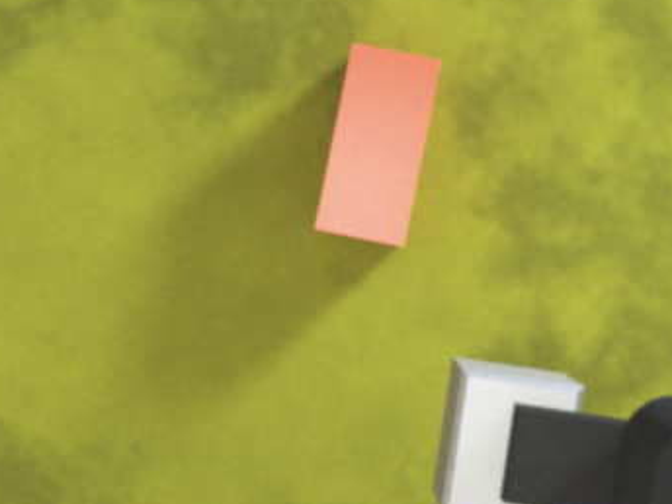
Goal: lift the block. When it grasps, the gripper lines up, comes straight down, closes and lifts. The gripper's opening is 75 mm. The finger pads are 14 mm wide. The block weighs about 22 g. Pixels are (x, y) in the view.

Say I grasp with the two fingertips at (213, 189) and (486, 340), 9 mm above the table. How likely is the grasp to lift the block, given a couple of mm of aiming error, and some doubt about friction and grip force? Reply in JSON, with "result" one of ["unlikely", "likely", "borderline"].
{"result": "unlikely"}
